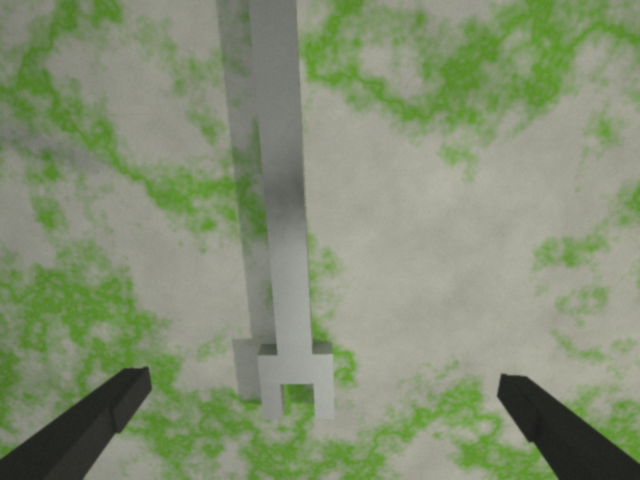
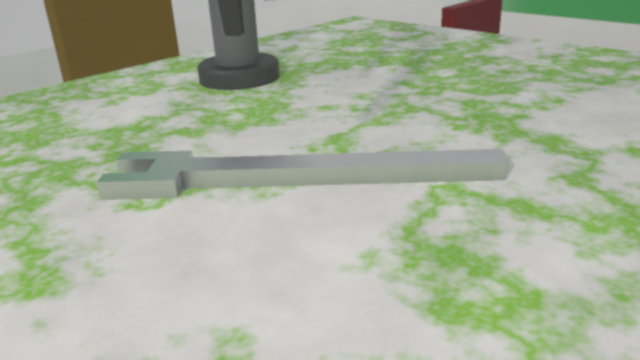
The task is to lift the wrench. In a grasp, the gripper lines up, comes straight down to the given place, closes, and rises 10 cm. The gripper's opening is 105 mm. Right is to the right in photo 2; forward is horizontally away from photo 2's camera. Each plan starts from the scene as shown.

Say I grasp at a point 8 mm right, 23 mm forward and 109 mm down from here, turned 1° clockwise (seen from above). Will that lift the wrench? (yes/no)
yes

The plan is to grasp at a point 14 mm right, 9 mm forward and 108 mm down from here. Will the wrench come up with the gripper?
Yes

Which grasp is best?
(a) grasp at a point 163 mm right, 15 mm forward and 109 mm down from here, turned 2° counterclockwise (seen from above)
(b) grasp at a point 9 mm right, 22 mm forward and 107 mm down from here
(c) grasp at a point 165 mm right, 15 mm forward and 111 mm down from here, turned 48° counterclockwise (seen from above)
(b)

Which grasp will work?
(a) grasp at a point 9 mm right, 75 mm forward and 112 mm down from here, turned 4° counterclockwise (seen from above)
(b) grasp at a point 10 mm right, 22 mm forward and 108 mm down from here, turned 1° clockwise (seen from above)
(b)

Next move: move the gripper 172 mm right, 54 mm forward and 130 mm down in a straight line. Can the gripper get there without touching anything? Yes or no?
No

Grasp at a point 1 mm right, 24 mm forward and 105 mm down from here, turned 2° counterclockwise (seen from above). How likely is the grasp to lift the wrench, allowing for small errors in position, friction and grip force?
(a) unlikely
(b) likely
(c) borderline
c

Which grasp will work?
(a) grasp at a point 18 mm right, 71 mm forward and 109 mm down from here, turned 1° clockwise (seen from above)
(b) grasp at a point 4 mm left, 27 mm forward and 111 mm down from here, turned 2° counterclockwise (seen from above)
(b)

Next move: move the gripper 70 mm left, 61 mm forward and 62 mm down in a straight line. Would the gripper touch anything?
No

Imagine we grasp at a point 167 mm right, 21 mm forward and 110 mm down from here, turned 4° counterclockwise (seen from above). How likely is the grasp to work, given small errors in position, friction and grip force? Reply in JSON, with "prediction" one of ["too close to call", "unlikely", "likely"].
{"prediction": "unlikely"}
